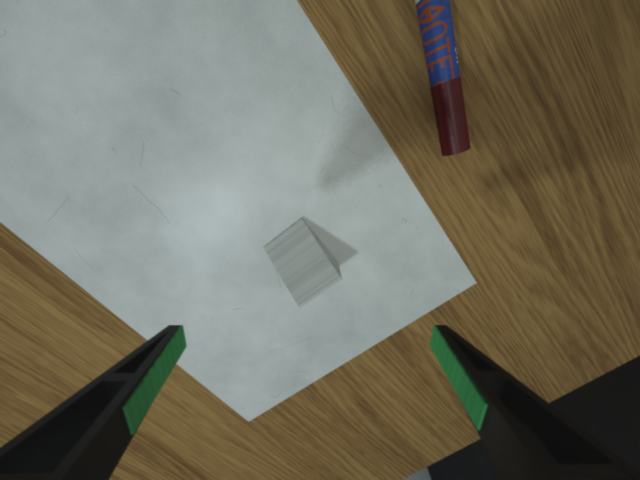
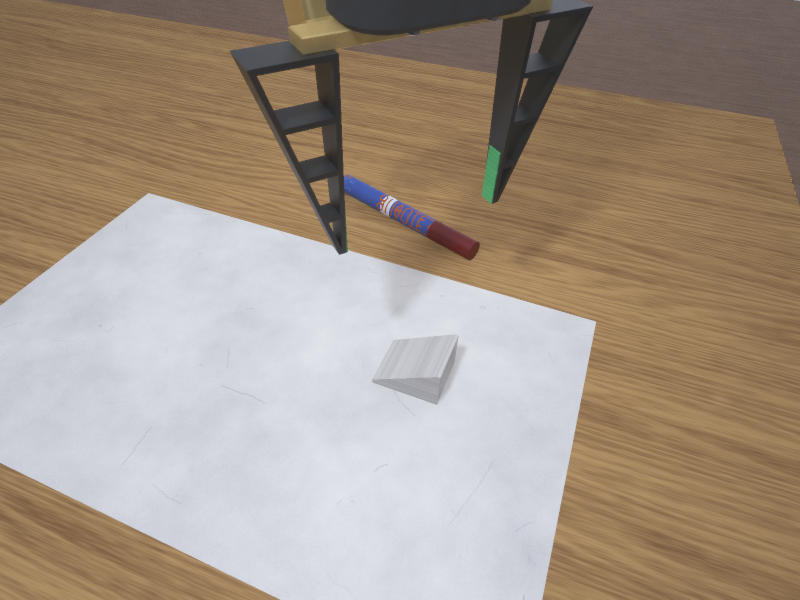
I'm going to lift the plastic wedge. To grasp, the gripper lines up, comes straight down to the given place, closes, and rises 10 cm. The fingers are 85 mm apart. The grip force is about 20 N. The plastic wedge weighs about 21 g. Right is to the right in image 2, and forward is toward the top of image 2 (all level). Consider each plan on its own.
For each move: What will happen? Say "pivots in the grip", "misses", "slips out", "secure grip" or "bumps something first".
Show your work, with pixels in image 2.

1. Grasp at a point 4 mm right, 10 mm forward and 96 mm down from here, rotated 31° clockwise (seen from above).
Open fingertips: (353, 327) and (482, 332)
Their height above the table: 11 mm
Way in: clear.
Between the pads: nothing. They close 3 mm to the side of it.
Answer: misses

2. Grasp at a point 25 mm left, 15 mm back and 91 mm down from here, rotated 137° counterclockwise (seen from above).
Open fingertips: (307, 341) and (440, 368)
Their height above the table: 16 mm
Way in: a finger hits the plastic wedge at (443, 363).
Answer: bumps something first
